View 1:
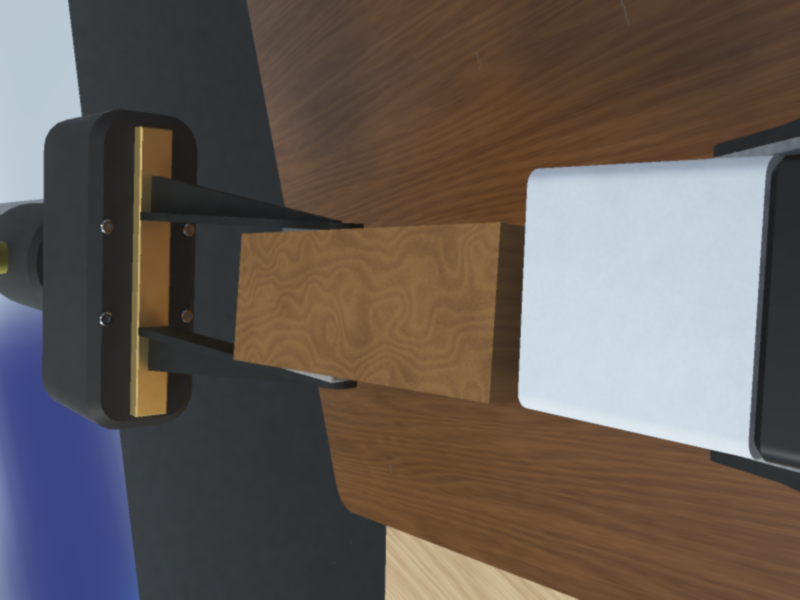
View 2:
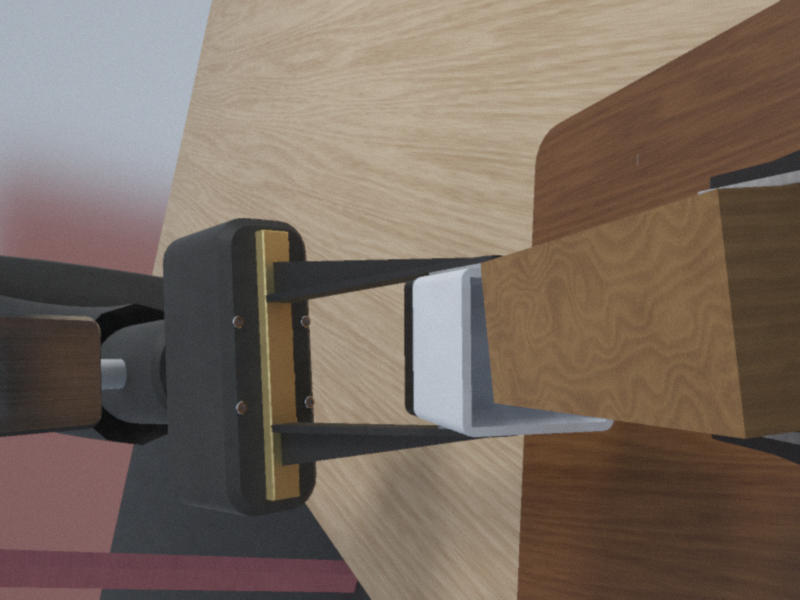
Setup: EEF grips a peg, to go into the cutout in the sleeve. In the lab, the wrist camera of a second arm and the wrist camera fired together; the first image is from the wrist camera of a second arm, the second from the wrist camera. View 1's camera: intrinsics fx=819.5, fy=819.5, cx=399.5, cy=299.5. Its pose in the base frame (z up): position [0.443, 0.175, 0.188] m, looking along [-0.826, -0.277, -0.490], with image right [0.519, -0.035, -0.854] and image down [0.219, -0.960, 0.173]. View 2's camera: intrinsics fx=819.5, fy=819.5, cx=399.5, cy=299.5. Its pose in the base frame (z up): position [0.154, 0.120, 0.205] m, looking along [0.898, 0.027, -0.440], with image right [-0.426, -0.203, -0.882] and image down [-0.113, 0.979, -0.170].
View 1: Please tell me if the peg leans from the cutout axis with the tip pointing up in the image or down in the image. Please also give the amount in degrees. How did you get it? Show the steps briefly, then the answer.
Tip at (550, 316)
50 mm back along its center line: (387, 306)
If it were straight, that would be at (390, 298)
The difference has a component of 8.2 px down in the image
At about 4.02 px/mm, that's 8.2 / 4.02 = 2.0 mm
Its back end leans asin(2.0 / 50) = 2° that way, so its tip points up in the image
So: Up, 2 degrees
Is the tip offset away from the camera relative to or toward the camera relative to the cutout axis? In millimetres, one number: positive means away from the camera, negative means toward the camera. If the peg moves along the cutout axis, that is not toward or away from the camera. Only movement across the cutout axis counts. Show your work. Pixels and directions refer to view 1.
View 1: tip at (550, 316), cutout at (595, 288)
View 2: tip at (551, 326), cutout at (539, 350)
Let g be the gap along the axis, d the offset away from view 1's camera, and s the offset downward in view 1
s ≈ 6.5 mm
In view 1 it looks 8.3 mm out along the axis: 0.82 g - 0.58 d + 0.01 s = 8.3
In view 2 it looks 2.5 mm out along the axis: 0.43 g + 0.89 d - 0.15 s = 2.5
Solving: g = 9.5 mm, d = -0.7 mm
So: -0.7
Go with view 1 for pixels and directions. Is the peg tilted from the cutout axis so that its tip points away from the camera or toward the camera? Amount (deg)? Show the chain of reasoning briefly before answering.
Tip at (550, 316)
50 mm back along its center line: (387, 306)
If it were straight, that would be at (390, 298)
The difference has a component of 2.1 px toward the camera
At about 3.04 px/mm, that's 2.1 / 3.04 = 0.7 mm
Its back end leans asin(0.7 / 50) = 1° that way, so its tip points away from the camera
So: Away, 1 degree
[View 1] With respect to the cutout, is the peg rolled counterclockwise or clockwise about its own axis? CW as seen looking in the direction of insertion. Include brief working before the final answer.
Across its tip, its midline runs from (545, 400) to (555, 232)
Matched to the cutout, that would run from (549, 400) to (551, 231)
So it's rolled about 5° counterclockwise
So: Counterclockwise
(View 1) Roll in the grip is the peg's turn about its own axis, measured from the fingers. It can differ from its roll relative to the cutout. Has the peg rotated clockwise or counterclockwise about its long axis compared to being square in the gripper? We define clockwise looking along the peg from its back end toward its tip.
Counterclockwise
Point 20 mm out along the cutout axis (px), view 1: (516, 282)
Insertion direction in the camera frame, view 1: [0.66, 0.08, -0.75]
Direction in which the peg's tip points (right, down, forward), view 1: [0.67, 0.04, -0.74]
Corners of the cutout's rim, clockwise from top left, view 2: (470, 277), (603, 278), (605, 421), (471, 427)
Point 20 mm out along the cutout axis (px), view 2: (576, 353)
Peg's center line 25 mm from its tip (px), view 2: (600, 322)
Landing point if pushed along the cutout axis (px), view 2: (534, 326)
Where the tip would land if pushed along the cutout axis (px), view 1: (589, 320)
